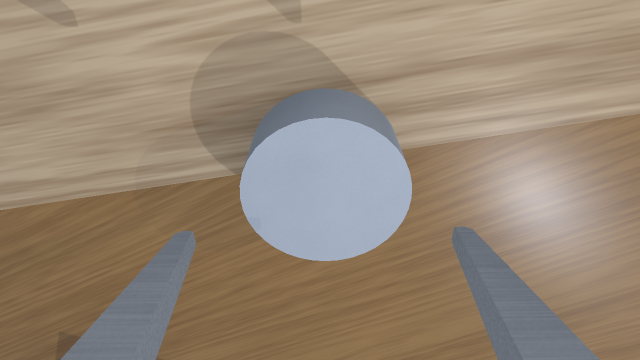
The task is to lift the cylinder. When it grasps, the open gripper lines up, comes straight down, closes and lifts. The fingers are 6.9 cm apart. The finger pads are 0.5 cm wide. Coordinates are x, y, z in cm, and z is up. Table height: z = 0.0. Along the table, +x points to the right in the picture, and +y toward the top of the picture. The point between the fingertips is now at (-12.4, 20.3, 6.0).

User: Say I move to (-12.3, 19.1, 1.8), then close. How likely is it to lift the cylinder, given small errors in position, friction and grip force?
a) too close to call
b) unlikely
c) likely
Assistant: c

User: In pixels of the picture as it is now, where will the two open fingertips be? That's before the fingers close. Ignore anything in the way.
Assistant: (234, 187) and (418, 184)

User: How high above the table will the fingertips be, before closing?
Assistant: 1.8 cm

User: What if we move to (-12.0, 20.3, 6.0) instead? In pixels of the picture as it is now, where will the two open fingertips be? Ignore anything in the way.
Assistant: (210, 237) and (469, 233)

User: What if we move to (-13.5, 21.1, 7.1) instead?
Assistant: (132, 240) and (429, 235)
